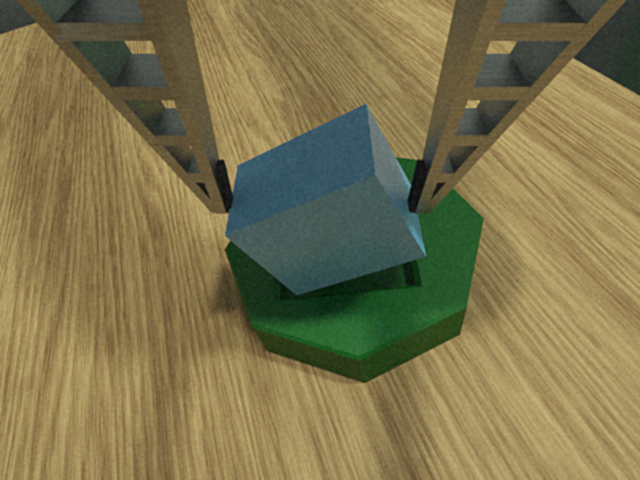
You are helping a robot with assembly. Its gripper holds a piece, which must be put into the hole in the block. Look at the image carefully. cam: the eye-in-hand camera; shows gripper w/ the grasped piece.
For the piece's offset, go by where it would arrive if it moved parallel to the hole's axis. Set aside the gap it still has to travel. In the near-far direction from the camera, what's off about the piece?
It's too near the camera.
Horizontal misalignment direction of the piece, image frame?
right
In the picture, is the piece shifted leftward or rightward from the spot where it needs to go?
It's shifted rightward.
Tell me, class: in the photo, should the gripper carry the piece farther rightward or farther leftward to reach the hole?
It should carry it farther leftward.
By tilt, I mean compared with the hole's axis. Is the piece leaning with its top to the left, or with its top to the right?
Top to the left
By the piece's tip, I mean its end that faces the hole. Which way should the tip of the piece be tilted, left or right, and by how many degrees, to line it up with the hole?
Left, 20 degrees
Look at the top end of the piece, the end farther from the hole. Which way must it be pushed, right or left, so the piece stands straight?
Right
